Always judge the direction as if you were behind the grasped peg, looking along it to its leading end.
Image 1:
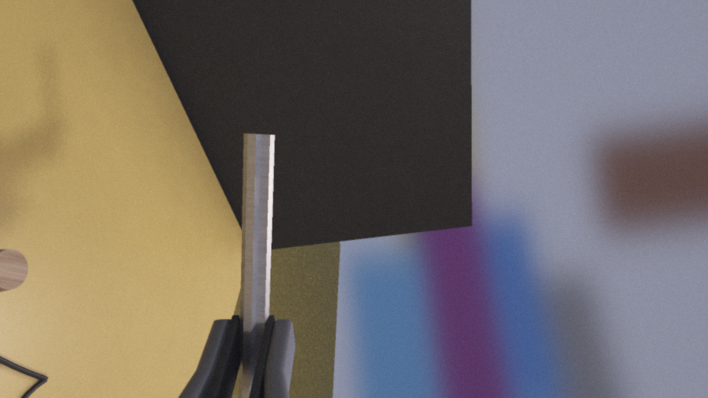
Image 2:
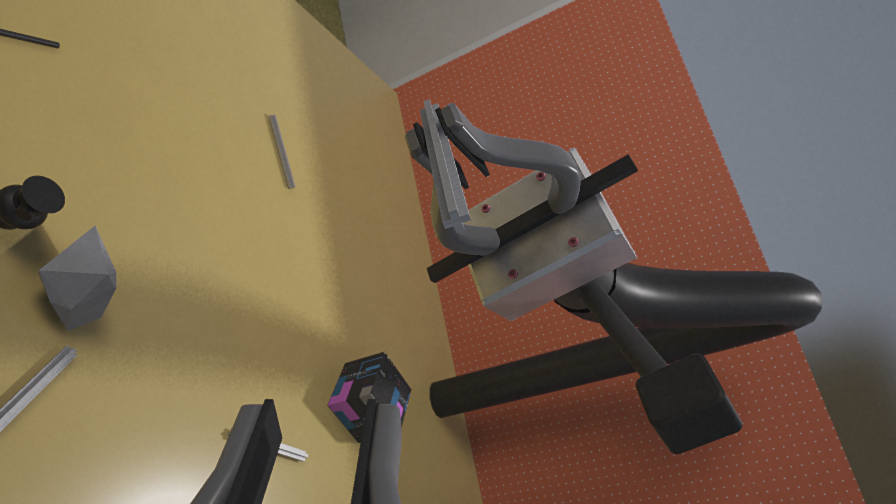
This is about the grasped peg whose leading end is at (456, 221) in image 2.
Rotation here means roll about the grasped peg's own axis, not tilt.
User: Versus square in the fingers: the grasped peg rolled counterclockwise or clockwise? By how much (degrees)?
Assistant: 16 degrees counterclockwise
